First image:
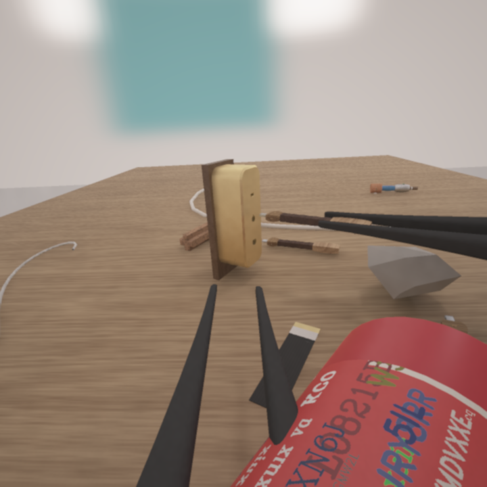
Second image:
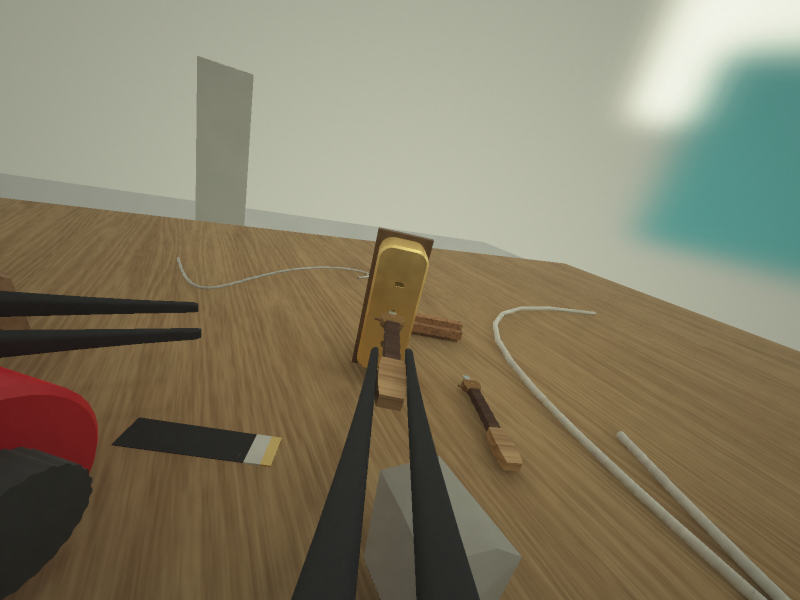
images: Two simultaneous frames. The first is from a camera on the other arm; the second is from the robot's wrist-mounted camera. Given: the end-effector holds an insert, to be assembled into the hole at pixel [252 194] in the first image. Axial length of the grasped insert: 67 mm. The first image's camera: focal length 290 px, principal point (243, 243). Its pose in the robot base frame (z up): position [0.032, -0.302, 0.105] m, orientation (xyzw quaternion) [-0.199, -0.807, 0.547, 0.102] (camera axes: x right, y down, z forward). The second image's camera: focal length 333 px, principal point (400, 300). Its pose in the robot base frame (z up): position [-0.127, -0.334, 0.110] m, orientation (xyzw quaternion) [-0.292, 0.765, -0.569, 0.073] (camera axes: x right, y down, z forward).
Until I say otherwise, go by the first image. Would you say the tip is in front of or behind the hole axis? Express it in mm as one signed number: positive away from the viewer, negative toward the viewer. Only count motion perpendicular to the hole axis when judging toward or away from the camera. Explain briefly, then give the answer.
The first image: tip at (260, 214), hole at (252, 194)
The second image: tip at (392, 312), hole at (399, 284)
Let g be the gap along the axis, d the offset away from the first image's camera, and s the offset downward in the first image
s ≈ 12.4 mm
In the first image it looks 6.5 mm out along the axis: 0.88 g + 0.48 d - 0.02 s = 6.5
In the second image it looks -3.8 mm across the axis (right is positive): 0.85 d - 0.52 s = -3.8
Solving: g = 6.0 mm, d = 3.1 mm
So: 3.1

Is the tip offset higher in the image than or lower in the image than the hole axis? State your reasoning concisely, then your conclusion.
Tip at (260, 214), hole at (252, 194)
Gap along the axis ≈ 5.9 mm
Pushed straight in, it lands at (252, 213)
Its miss has a component of 18.9 px toward the bottom of the picture
Scale that way ≈ 1.53 px/mm
Offset = 18.9 / 1.53 = 12.4 mm
So: Lower
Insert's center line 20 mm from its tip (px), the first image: (289, 218)
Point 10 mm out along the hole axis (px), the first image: (266, 195)
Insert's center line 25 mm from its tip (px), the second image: (391, 336)
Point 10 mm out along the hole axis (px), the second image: (399, 291)
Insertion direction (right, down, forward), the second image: [-0.01, -0.35, 0.94]
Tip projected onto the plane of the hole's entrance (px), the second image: (392, 308)
